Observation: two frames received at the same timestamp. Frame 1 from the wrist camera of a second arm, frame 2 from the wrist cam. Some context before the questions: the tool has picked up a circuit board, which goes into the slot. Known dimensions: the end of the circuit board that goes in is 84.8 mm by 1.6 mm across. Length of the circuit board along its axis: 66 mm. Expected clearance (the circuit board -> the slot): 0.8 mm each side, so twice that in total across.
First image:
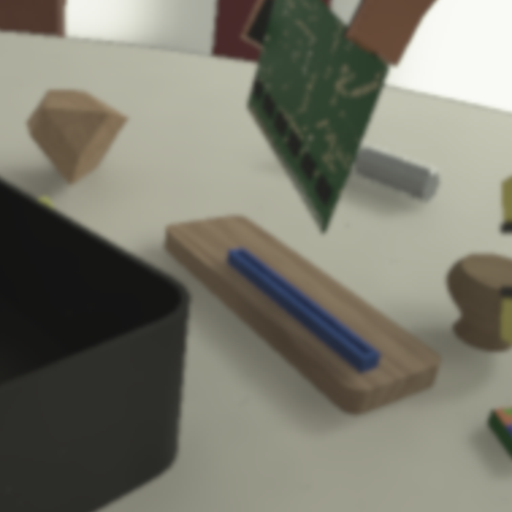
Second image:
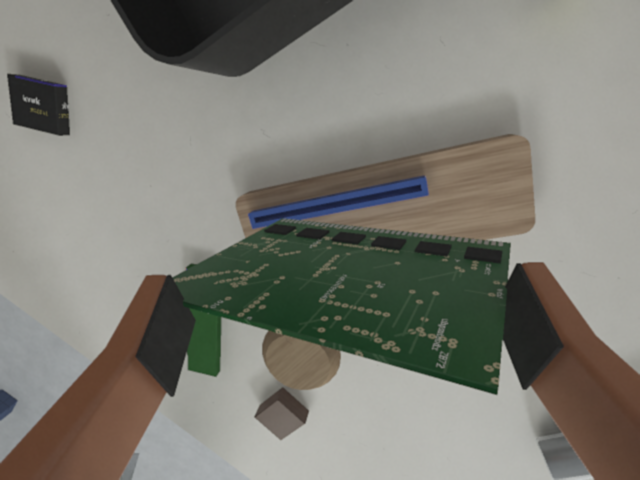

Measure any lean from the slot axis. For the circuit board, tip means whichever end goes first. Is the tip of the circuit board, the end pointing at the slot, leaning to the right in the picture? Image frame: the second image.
Yes
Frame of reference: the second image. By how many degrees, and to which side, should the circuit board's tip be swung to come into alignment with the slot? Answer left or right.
16.6 degrees, left
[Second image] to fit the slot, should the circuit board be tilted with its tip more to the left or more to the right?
left
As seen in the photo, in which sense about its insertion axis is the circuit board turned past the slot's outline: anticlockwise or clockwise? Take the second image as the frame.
clockwise
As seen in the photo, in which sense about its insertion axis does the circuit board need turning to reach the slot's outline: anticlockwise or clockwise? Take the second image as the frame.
anticlockwise
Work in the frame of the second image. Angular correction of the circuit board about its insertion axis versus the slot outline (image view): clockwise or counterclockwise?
counterclockwise
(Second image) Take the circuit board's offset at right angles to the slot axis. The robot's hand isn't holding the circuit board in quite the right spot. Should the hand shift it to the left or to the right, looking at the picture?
It should shift it to the left.
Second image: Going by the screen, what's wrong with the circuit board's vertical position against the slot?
It's high
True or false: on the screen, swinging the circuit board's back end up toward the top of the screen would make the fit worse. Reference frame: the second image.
False
